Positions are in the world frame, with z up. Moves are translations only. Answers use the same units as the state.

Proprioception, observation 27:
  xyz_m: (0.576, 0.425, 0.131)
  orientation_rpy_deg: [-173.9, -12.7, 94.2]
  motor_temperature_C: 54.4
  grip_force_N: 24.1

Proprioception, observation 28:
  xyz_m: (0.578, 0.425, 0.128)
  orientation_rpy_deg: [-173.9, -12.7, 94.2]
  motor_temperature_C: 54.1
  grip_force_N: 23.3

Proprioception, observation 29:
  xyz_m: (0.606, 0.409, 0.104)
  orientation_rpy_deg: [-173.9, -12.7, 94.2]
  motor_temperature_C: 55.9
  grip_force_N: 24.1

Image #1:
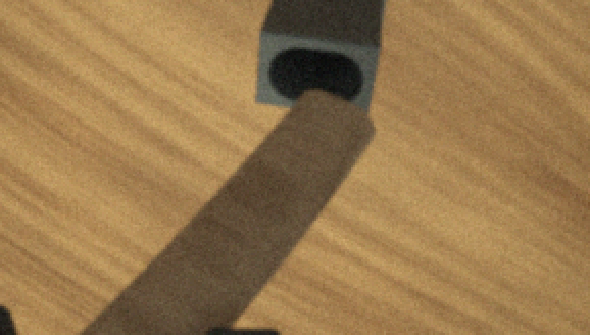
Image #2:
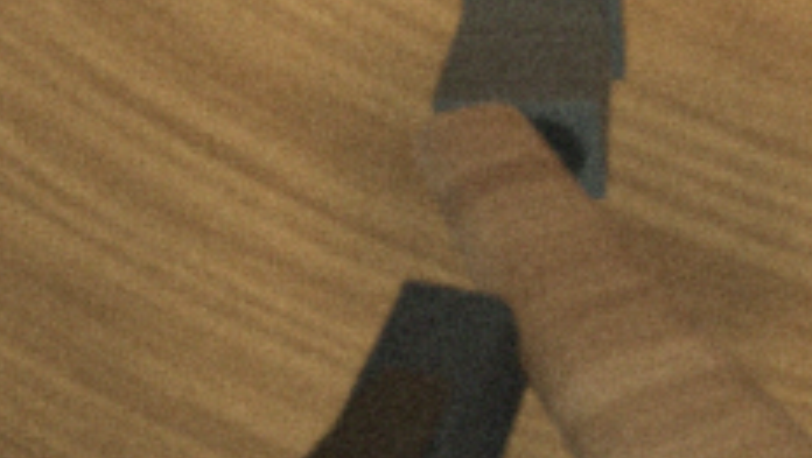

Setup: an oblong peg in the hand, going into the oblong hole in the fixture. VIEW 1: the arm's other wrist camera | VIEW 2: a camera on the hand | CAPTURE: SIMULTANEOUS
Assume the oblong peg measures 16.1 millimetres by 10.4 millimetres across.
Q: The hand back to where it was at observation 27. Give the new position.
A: (0.576, 0.425, 0.131)

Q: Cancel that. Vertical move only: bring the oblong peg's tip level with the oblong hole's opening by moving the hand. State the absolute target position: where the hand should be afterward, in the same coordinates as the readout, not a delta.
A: (0.606, 0.409, 0.100)
